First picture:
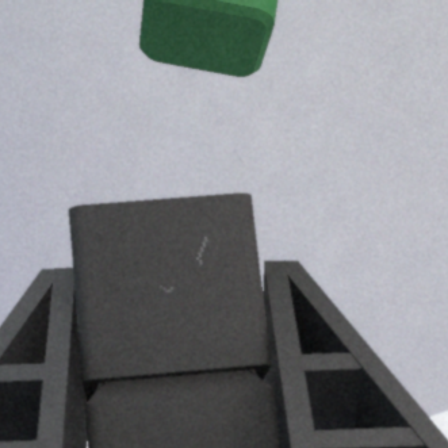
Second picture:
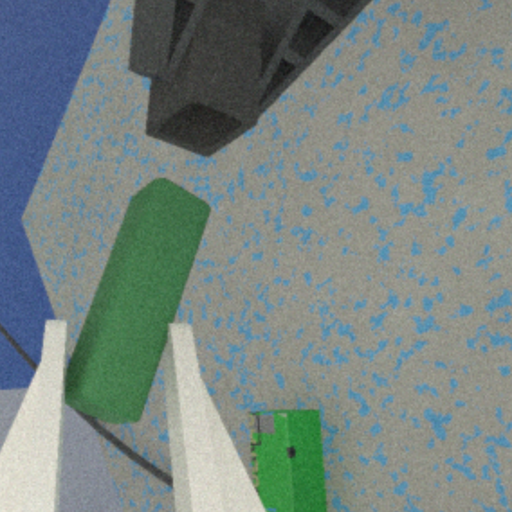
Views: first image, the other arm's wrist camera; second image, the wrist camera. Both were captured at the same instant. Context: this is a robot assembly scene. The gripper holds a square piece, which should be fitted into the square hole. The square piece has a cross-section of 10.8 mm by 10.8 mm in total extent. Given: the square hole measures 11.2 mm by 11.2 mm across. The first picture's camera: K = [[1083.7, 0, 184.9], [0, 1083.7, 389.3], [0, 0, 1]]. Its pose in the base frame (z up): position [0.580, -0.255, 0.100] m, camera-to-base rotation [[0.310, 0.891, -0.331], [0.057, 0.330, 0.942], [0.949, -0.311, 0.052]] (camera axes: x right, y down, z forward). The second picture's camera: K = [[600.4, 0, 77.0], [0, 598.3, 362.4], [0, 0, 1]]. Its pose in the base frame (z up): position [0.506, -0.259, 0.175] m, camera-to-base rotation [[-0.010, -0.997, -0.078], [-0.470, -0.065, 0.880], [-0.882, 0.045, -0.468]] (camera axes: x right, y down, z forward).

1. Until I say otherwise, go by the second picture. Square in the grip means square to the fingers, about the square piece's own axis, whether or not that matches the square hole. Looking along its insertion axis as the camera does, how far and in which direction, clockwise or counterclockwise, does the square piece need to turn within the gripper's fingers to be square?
It needs to turn 24° counterclockwise in the fingers.

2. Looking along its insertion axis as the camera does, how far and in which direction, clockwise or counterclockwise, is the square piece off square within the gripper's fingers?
It's 24° clockwise off square in the fingers.

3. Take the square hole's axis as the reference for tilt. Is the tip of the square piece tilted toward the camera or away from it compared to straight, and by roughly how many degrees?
Away from the camera, 6°

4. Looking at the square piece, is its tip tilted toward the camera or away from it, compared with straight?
away

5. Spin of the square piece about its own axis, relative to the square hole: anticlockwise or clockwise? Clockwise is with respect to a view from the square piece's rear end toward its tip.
Anticlockwise

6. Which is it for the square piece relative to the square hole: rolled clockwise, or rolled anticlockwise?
Anticlockwise

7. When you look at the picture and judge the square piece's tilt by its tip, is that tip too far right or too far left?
The tip is too far right.

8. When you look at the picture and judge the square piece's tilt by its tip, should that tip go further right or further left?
The tip should go further left.

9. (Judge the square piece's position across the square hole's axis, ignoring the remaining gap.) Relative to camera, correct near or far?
Far

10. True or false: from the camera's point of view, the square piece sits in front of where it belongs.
True

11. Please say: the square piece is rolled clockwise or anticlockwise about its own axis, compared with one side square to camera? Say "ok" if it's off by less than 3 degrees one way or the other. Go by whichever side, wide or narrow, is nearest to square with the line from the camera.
Clockwise

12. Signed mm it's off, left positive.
4 mm

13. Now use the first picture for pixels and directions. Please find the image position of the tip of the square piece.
[203, 41]

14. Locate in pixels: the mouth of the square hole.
[158, 229]

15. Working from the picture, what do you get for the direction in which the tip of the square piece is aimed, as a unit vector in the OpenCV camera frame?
[-0.15, 0.97, -0.22]

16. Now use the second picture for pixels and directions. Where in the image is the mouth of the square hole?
[199, 128]

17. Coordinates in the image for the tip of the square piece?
[171, 201]

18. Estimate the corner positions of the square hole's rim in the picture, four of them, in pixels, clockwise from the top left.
[154, 132], [191, 100], [247, 123], [206, 152]

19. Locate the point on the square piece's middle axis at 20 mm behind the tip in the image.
[131, 311]

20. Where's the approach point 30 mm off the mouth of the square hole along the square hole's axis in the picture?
[185, 296]

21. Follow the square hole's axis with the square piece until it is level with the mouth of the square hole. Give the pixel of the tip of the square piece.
[179, 114]

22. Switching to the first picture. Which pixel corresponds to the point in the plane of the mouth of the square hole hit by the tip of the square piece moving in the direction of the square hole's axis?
[222, 218]

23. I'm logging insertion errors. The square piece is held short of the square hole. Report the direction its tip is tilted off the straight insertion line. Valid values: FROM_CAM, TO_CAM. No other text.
TO_CAM
